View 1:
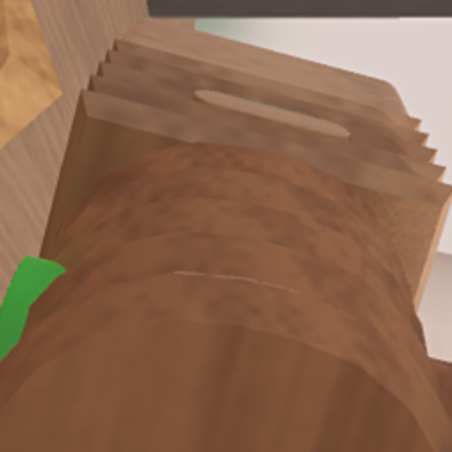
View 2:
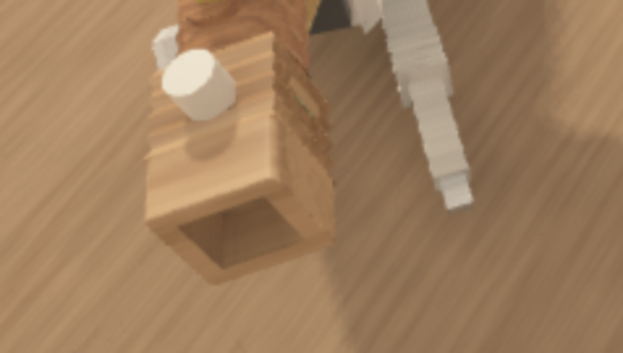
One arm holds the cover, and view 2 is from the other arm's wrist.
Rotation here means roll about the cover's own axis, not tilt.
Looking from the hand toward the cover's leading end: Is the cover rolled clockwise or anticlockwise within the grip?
Clockwise

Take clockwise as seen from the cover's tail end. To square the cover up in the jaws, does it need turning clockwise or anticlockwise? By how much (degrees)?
Anticlockwise, 11°

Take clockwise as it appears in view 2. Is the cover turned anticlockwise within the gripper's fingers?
Yes
